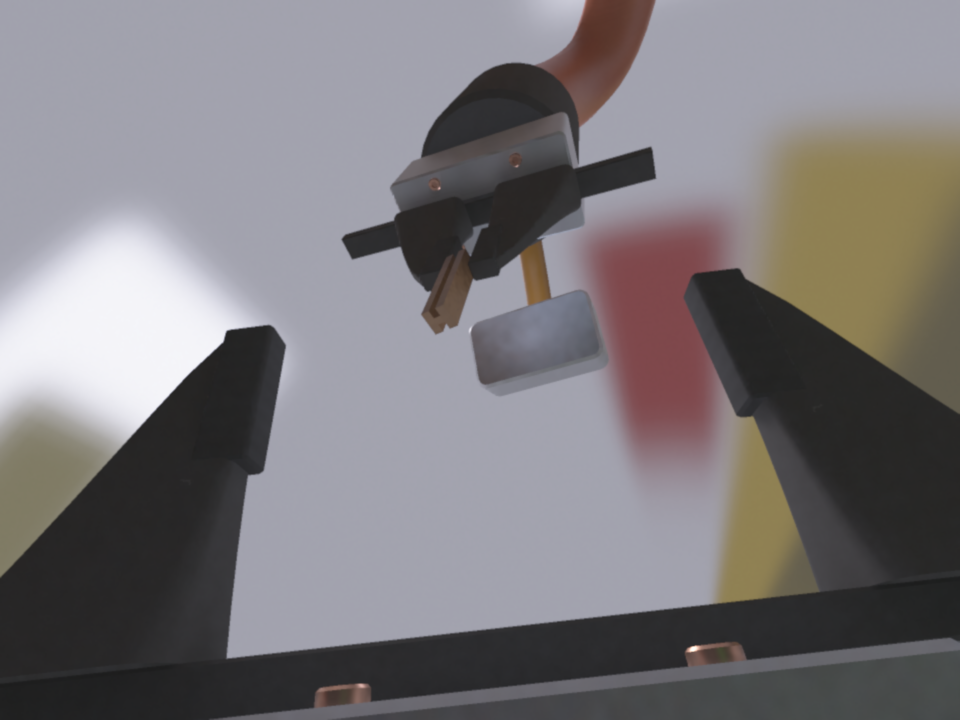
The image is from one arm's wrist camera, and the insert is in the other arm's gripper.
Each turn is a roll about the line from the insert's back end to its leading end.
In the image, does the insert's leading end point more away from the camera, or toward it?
toward
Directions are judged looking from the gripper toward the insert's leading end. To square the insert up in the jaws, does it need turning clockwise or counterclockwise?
counterclockwise
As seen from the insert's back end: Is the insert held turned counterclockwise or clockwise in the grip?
clockwise
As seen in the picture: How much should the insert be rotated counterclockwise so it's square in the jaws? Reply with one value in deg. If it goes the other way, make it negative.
-11
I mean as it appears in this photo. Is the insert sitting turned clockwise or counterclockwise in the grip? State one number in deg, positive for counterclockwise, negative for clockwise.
11
